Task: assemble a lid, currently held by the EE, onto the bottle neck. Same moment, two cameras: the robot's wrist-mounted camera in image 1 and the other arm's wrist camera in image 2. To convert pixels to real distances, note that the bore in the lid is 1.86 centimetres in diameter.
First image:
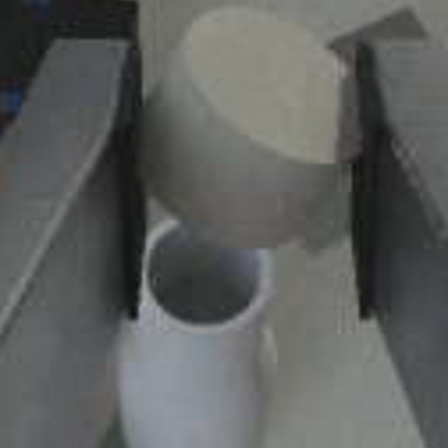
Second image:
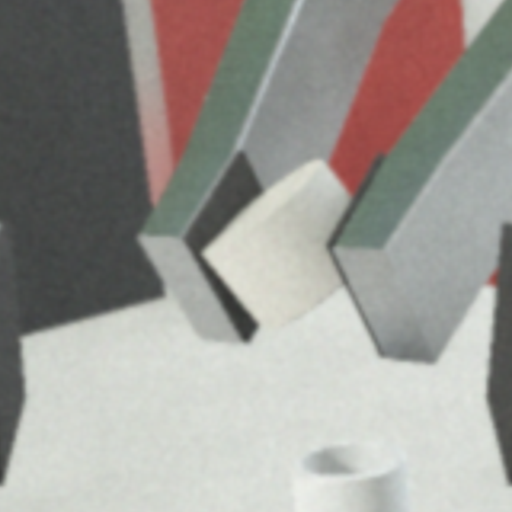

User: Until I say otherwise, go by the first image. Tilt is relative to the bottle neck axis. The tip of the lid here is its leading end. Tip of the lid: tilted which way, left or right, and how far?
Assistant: 23.8° to the left
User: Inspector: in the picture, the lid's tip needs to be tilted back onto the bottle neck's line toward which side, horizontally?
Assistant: Right
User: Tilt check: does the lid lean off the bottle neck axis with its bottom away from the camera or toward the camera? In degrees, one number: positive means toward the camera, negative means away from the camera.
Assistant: 20.8
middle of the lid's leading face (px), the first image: [218, 172]
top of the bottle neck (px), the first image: [203, 271]
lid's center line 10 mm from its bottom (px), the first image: [260, 111]
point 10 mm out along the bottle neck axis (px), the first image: [206, 239]
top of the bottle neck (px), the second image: [347, 459]
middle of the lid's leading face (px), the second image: [322, 282]
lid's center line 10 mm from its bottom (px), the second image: [281, 231]
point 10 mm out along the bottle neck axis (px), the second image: [340, 397]
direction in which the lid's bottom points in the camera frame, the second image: [0.62, 0.76, 0.21]
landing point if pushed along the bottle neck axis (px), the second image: [343, 458]
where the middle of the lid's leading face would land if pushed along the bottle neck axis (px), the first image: [210, 272]
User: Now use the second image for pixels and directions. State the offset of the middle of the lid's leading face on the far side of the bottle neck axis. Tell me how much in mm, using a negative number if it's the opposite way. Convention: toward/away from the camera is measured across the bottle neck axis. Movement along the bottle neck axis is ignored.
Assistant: 0.5
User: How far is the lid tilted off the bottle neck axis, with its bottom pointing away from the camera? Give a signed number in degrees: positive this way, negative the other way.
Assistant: 1.6
